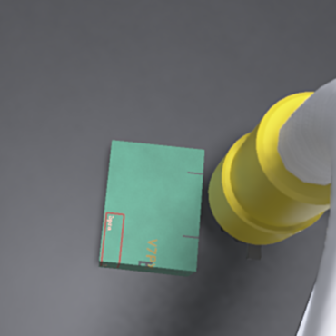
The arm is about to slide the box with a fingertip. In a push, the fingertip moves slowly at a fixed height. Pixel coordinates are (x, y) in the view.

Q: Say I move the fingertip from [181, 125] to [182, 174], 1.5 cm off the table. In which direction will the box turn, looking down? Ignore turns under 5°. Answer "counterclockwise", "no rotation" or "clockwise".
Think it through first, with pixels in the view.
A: In the view, it goes mostly down.
The center of mass is at [150, 209].
The push's line passes right of the center of mass.
Pushing down, right of the center of mass, turns it clockwise.
Answer: clockwise
